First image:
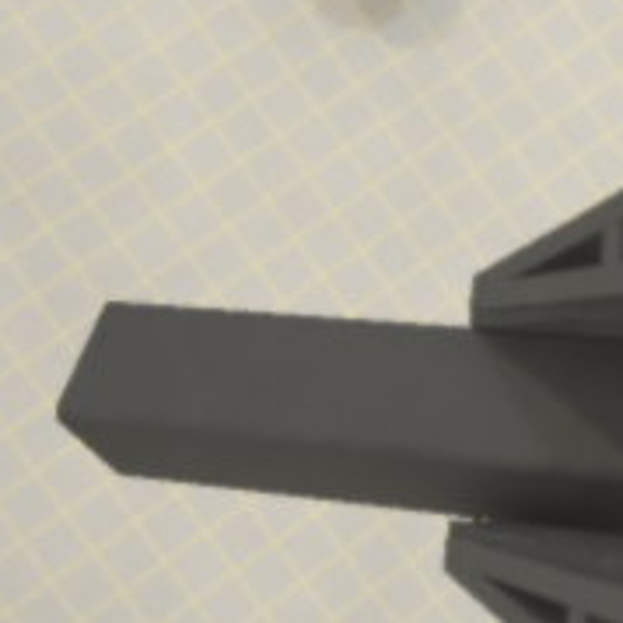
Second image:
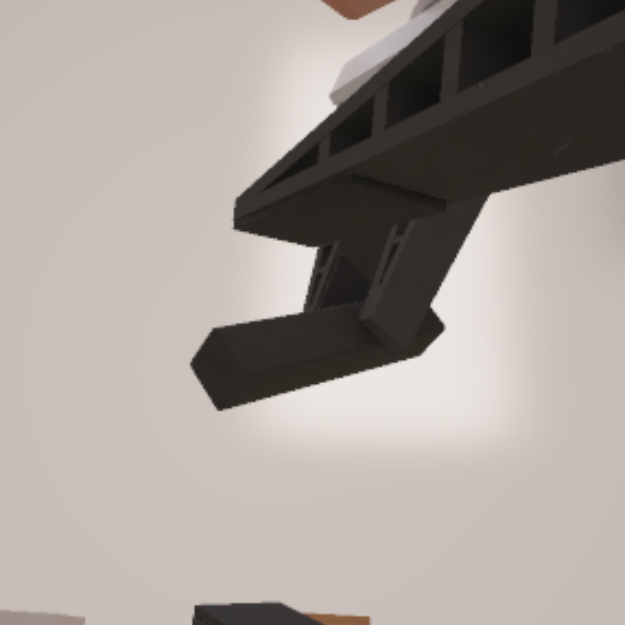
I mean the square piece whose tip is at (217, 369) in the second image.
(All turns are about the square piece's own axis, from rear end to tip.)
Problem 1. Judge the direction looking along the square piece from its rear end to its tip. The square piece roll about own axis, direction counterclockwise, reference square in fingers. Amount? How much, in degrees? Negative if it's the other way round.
-27
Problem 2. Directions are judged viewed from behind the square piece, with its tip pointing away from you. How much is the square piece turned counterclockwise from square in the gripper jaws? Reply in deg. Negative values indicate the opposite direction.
-27
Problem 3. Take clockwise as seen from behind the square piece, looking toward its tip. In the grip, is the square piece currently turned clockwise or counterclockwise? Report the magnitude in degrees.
Clockwise, 27°
